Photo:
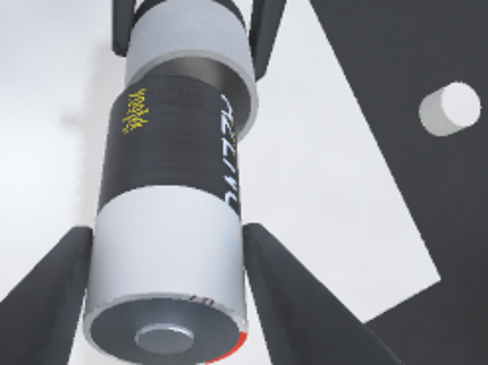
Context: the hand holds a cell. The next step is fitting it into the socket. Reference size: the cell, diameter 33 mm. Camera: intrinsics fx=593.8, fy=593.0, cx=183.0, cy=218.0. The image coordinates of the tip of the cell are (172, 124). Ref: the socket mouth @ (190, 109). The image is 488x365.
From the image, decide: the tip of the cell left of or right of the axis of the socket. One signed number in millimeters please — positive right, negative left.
-5
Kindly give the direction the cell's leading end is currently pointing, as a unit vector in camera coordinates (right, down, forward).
[0.01, -0.79, 0.61]
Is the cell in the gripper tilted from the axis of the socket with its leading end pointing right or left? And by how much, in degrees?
right, 2°
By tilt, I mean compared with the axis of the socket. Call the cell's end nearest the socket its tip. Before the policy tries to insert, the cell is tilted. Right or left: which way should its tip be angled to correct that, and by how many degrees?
Left, 2 degrees
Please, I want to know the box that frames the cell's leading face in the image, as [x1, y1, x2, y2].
[109, 73, 235, 166]
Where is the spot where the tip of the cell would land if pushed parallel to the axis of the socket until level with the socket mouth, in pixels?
(172, 101)
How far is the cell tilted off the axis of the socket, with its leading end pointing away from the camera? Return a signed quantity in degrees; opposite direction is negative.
-5
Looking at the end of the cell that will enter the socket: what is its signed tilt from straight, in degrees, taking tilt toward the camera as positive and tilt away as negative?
5°
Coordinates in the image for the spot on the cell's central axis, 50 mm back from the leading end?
(166, 288)
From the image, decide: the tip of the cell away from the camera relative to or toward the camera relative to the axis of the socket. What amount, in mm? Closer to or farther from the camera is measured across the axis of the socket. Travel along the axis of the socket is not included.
toward, 3 mm
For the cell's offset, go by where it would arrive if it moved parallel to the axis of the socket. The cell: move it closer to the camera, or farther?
Farther
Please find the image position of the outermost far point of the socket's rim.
(191, 154)
